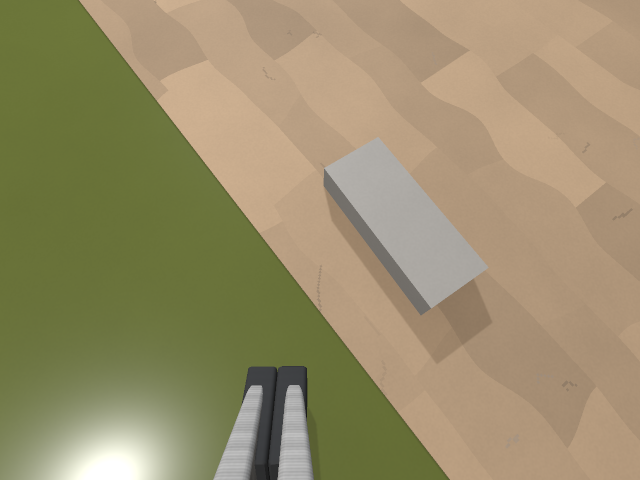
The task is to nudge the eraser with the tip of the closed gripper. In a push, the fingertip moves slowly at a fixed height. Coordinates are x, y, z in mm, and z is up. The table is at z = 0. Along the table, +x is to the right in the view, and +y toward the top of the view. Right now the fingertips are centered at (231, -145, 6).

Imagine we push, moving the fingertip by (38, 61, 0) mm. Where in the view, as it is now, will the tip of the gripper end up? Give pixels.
(405, 174)

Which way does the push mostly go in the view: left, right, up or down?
up

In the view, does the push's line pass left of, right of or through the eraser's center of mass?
Left of it

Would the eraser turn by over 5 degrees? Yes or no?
Yes

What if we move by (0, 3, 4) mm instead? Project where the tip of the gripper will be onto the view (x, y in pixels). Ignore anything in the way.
(277, 366)

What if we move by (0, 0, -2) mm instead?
(279, 379)

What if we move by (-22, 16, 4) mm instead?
(196, 313)
